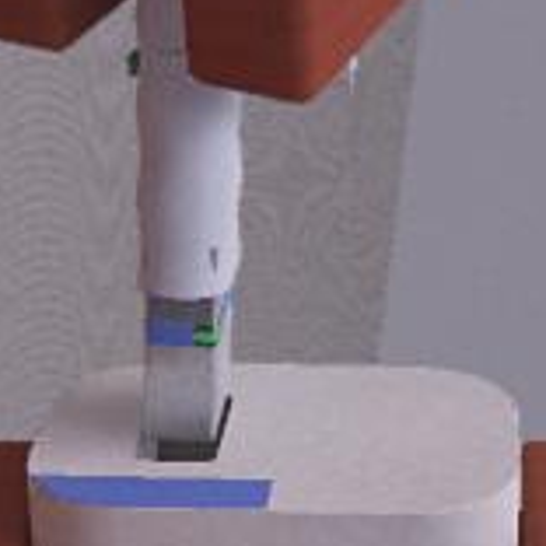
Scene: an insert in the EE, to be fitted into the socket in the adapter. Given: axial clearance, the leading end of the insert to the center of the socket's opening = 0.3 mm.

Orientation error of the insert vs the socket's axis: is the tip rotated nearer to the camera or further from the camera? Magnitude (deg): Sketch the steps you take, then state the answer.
If it were straight, the insert would be seen about 65° from end-on
It's seen about 66° from end-on
Its tail end leans 66 - 65 = 1° further from the camera, so its tip points nearer to the camera
=> 1° nearer
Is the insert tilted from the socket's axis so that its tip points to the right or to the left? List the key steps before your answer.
Tip at [188, 411]
20 mm back along its center line: [190, 114]
If it were straight, that would be at [176, 115]
The difference has a component of 13.9 px to the right
At about 16.45 px/mm, that's 13.9 / 16.45 = 0.8 mm
Its tail end leans asin(0.8 / 20) = 2° that way, so its tip points to the left
=> Left
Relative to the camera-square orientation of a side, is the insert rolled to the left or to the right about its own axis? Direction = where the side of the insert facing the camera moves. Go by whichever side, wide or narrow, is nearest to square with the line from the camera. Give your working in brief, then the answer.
Across its tip, its midline runs from [156, 410] to [221, 413]
Square to the camera, that would run from [155, 412] to [221, 411]
So it's rolled about 7° to the left
=> Left
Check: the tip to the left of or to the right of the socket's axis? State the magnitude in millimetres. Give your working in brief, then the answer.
Tip at [188, 411], socket at [184, 426]
Gap along the axis ≈ 0.3 mm
Pushed straight in, it lands at [188, 416]
Its miss has a component of 4.6 px to the right
Scale that way ≈ 15.52 px/mm
Offset = 4.6 / 15.52 = 0.3 mm
=> 0.3 mm right
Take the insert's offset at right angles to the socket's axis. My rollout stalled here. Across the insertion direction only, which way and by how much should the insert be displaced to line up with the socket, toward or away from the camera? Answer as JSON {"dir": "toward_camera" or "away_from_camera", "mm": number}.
{"dir": "toward_camera", "mm": 1.5}
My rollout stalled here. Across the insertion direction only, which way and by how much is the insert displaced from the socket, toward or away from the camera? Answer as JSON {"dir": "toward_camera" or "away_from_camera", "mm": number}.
{"dir": "away_from_camera", "mm": 1.5}
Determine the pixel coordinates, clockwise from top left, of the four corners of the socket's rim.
[156, 393], [234, 395], [215, 462], [130, 460]
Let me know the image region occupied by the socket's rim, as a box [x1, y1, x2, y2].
[130, 393, 234, 462]
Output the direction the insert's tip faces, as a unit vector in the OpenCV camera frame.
[-0.05, 0.94, 0.35]
